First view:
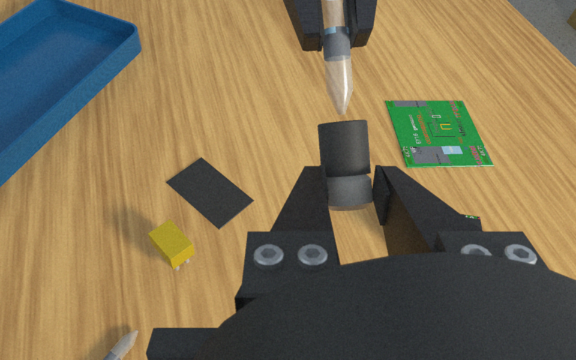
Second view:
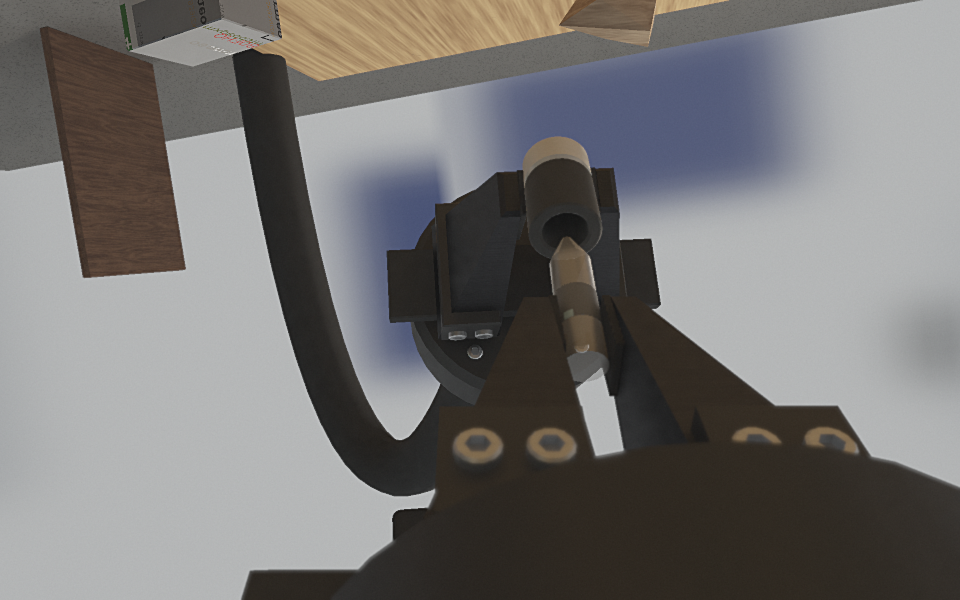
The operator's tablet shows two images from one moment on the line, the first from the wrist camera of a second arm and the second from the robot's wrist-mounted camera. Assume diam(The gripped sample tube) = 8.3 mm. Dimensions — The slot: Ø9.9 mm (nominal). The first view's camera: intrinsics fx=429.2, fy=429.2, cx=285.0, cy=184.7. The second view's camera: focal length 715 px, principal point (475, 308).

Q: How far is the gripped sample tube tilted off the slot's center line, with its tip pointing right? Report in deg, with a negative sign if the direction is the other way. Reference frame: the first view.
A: 0.0

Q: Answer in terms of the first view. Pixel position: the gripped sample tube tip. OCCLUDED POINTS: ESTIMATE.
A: (341, 114)

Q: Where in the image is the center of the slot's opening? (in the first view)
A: (342, 122)

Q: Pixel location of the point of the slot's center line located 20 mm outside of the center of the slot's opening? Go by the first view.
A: (337, 58)

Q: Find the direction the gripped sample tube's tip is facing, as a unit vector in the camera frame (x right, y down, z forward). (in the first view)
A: [0.09, 0.99, 0.08]

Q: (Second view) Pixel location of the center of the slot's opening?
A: (565, 233)

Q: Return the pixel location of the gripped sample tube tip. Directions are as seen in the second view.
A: (566, 240)

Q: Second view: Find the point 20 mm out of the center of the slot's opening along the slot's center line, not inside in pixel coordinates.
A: (575, 298)

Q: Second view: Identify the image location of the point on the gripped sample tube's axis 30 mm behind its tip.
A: (582, 346)

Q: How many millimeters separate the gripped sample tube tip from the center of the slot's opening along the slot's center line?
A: 2.4 mm

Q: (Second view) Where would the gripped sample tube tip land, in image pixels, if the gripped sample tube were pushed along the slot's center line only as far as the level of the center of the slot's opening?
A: (565, 233)

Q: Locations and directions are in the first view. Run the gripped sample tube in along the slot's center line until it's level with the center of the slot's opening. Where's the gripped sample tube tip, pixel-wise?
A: (342, 122)
